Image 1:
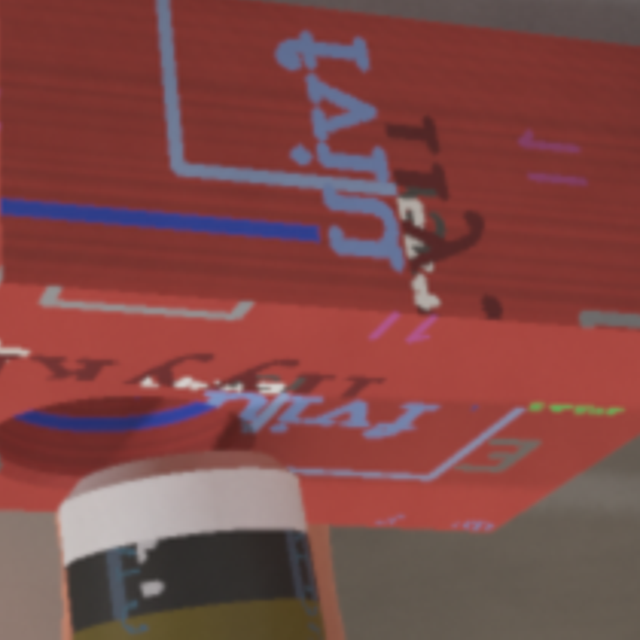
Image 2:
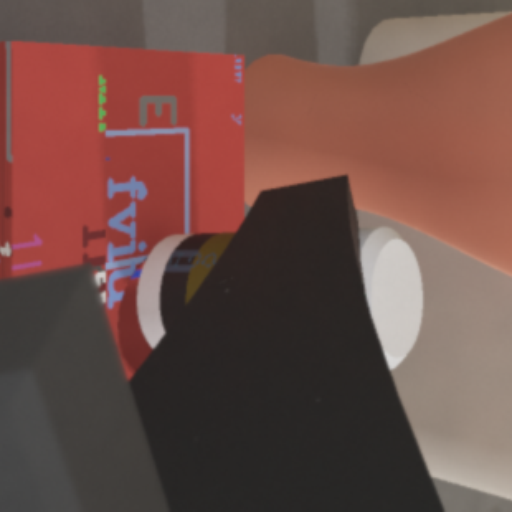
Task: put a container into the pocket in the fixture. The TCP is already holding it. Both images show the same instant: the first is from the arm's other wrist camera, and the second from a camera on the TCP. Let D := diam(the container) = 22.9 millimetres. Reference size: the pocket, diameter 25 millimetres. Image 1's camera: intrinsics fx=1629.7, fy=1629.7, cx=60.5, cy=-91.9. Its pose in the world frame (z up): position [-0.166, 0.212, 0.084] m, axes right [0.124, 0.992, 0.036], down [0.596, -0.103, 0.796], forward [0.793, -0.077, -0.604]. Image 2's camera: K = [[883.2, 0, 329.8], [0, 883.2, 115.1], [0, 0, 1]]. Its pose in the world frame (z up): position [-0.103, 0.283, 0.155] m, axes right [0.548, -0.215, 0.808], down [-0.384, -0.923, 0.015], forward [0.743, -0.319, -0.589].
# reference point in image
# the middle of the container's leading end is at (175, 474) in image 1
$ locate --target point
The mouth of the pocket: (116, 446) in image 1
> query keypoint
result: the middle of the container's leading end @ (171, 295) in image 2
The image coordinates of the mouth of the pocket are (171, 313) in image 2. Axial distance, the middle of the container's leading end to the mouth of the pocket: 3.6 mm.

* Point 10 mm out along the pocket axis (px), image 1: (122, 552)
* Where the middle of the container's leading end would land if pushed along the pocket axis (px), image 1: (172, 436)
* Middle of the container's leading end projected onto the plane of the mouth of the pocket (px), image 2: (158, 293)

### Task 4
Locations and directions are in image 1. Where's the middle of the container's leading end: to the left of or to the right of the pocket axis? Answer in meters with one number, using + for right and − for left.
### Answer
0.005

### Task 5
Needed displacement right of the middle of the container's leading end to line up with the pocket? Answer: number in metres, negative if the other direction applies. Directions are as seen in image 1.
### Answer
-0.005

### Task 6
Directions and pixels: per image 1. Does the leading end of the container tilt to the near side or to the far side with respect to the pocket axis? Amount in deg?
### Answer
8 degrees to the near side

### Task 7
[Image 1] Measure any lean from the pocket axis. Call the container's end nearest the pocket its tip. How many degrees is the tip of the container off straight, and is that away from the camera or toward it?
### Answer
8°, toward the camera

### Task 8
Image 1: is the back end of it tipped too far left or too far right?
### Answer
right

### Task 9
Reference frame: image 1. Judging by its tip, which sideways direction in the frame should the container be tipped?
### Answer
Right
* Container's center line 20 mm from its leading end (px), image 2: (258, 296)
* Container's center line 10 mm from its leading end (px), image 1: (191, 585)
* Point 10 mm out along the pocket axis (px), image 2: (209, 321)

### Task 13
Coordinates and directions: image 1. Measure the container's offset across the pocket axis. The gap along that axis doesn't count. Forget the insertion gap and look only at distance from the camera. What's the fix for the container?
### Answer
Move it away from the camera.
